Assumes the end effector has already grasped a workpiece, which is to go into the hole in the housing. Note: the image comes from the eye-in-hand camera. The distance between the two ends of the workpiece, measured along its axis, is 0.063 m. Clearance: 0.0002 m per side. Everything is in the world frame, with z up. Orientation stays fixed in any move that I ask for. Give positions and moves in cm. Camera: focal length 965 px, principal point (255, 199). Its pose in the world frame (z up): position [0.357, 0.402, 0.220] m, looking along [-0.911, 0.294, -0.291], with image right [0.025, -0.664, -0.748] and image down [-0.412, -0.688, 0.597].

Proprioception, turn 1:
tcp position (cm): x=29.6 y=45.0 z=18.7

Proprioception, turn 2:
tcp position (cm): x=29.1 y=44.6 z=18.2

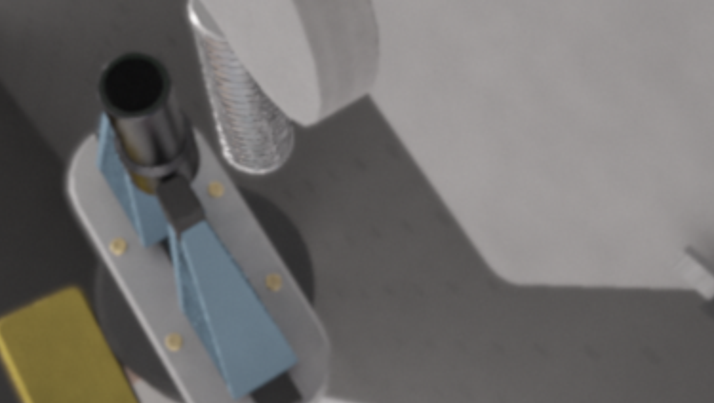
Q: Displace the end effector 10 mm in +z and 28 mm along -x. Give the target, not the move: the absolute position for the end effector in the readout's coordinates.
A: x=26.3 y=44.6 z=19.2

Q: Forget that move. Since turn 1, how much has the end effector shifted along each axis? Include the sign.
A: x=-0.5 y=-0.4 z=-0.5
